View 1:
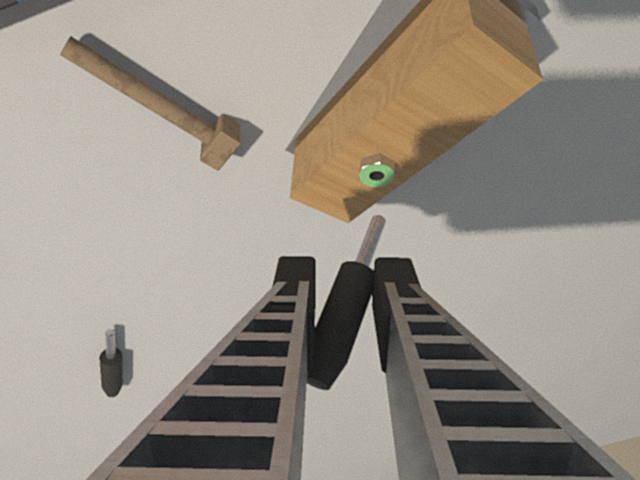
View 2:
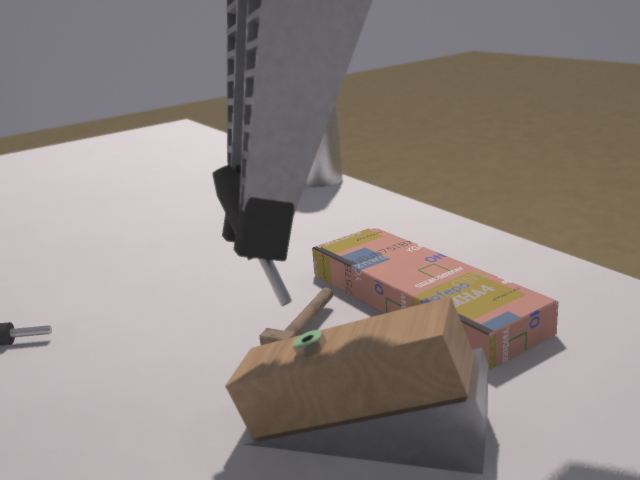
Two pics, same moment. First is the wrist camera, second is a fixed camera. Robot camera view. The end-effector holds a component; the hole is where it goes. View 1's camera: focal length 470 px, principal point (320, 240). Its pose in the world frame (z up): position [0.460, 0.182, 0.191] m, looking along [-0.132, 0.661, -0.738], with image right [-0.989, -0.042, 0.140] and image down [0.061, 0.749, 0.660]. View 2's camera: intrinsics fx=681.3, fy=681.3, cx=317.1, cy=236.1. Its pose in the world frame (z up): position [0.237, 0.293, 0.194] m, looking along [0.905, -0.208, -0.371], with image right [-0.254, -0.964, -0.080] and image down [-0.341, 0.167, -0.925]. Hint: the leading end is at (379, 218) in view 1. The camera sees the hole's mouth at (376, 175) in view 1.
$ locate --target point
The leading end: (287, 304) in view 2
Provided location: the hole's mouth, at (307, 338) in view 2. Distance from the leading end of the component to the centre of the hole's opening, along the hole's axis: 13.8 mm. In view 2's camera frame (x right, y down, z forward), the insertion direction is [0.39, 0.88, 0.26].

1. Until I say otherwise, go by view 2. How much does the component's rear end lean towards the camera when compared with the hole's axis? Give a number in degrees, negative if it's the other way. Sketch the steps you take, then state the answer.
If it were straight, the component would be seen about 71° from end-on
It's seen about 89° from end-on
Its rear end leans 89 - 71 = 18° farther from the camera, so its leading end points closer to the camera
So: -18
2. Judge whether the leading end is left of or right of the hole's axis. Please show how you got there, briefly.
Leading end at (287, 304), hole at (307, 338)
Gap along the axis ≈ 13.8 mm
Pushed straight in, it lands at (304, 341)
Its miss has a component of 3.8 px left
Scale that way ≈ 3.11 px/mm
Offset = 3.8 / 3.11 = 1.2 mm
So: Left
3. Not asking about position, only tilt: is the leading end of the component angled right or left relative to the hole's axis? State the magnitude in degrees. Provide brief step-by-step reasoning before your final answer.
Leading end at (287, 304)
30 mm back along its center line: (245, 219)
If it were straight, that would be at (247, 220)
The difference has a component of 1.2 px left
At about 3.22 px/mm, that's 1.2 / 3.22 = 0.4 mm
Its rear end leans asin(0.4 / 30) = 1° that way, so its leading end points right
So: 1 degree right
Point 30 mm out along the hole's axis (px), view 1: (378, 268)
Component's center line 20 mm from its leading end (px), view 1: (356, 279)
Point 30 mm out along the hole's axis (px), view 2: (269, 257)
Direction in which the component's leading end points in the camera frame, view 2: [0.44, 0.90, -0.06]
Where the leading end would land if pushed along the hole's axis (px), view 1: (378, 178)
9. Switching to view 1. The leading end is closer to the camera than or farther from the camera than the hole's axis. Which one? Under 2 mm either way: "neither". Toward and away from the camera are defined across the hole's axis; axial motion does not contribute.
neither
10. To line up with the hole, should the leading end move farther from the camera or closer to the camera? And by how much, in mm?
1.4 mm closer
